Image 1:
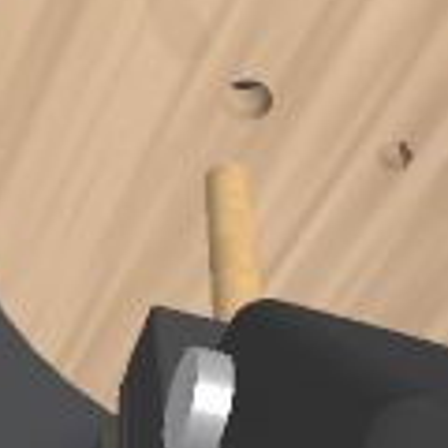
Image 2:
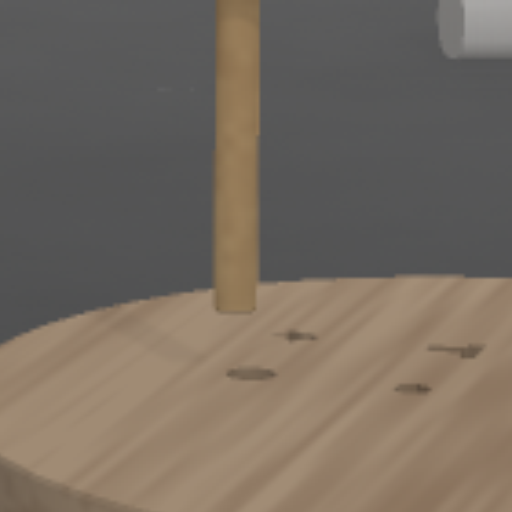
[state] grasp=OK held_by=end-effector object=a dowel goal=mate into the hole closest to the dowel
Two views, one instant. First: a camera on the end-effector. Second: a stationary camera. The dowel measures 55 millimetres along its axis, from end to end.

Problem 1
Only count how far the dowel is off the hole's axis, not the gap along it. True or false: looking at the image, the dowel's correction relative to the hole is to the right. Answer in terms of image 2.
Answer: True
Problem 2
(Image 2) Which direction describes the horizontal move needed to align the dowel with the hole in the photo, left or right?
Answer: Right
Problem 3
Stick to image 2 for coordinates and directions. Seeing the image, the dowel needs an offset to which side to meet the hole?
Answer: The right
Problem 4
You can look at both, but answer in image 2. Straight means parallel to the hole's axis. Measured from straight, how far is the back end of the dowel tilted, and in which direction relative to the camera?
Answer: 5.5°, away from the camera
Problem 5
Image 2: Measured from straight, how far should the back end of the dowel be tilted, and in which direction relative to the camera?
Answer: 5.5°, toward the camera
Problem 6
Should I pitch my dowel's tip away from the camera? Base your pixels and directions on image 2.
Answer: Yes.
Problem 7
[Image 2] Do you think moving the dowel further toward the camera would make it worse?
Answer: Yes
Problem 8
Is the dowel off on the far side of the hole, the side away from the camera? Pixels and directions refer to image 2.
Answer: No
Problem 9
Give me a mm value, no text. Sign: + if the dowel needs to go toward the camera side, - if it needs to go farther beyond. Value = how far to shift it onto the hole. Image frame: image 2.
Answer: -4.0
